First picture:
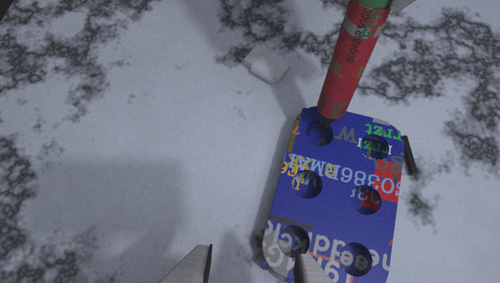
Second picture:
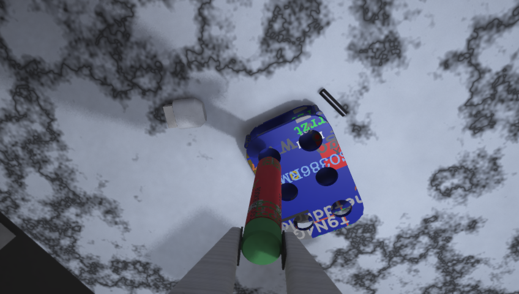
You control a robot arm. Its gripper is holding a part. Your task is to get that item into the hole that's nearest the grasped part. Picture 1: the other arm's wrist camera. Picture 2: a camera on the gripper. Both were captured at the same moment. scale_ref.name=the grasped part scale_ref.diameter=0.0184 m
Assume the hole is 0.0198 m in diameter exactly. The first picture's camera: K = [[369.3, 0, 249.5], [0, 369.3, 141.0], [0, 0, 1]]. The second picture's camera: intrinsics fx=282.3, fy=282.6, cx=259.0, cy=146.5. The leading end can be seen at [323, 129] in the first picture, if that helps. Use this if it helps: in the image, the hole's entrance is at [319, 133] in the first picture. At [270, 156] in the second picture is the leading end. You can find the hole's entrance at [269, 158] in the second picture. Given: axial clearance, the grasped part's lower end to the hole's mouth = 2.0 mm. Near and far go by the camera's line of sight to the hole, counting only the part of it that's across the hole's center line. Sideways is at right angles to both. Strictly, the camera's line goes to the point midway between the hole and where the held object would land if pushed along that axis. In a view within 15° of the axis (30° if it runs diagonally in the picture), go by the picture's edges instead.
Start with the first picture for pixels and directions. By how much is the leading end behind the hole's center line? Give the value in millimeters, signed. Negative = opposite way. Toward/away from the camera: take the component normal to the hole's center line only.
+2.6

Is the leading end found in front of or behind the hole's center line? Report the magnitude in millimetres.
behind, 2.6 mm

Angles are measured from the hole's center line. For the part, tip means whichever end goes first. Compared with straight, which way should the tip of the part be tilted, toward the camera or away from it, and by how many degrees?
Away from the camera, 7°

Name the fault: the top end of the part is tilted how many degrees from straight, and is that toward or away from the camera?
7 degrees away from the camera

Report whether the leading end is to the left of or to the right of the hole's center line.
right

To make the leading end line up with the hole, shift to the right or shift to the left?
left
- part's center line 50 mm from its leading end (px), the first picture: [340, 83]
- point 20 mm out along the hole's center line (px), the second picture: [269, 169]
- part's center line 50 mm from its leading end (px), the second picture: [267, 181]
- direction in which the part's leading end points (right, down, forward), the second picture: [0.07, -0.31, 0.95]
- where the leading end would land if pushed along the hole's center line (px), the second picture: [270, 155]
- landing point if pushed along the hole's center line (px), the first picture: [322, 130]

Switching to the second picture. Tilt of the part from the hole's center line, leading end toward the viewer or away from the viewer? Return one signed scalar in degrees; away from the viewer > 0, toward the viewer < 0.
+6

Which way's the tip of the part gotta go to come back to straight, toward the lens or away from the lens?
Toward
